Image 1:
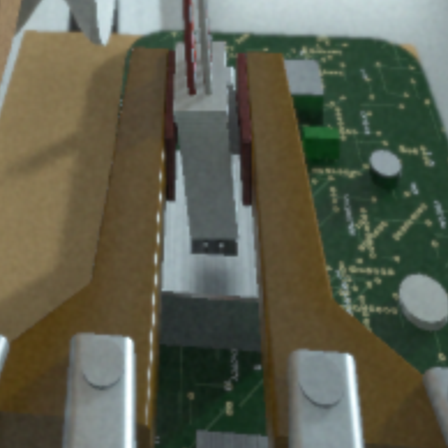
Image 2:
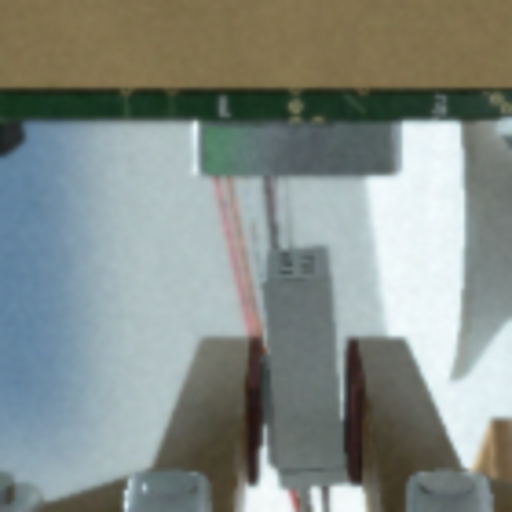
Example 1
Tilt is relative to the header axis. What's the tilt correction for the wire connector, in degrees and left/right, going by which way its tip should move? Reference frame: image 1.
5° left
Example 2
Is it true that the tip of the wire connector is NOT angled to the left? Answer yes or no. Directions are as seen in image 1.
yes
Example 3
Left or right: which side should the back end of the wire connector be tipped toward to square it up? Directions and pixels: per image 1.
Right
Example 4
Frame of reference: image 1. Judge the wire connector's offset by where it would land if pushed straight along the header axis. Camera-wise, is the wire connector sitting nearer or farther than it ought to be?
nearer
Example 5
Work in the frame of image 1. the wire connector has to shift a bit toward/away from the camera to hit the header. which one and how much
away, 6 mm
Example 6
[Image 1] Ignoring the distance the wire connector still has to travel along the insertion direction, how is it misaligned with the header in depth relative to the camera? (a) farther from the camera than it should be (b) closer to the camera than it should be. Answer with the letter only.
b
